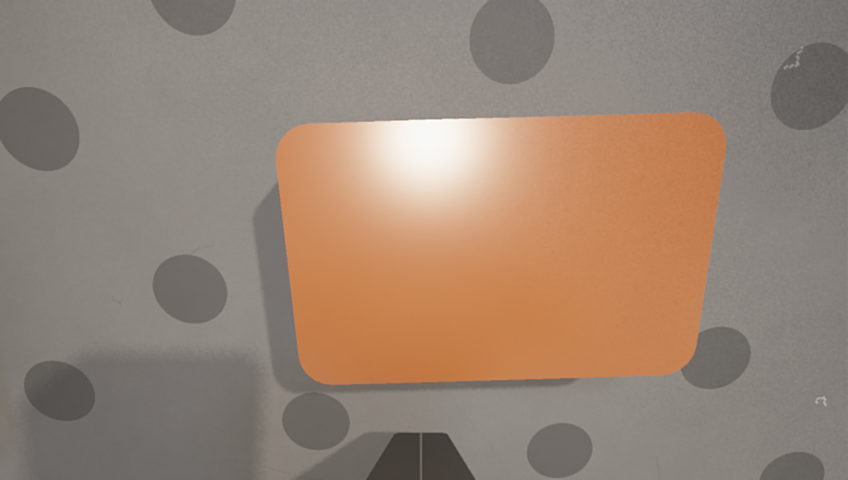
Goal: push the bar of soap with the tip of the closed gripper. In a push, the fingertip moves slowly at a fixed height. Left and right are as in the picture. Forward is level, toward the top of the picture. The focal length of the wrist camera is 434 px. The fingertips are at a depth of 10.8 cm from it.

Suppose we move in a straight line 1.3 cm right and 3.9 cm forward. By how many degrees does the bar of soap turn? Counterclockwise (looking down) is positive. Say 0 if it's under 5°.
0
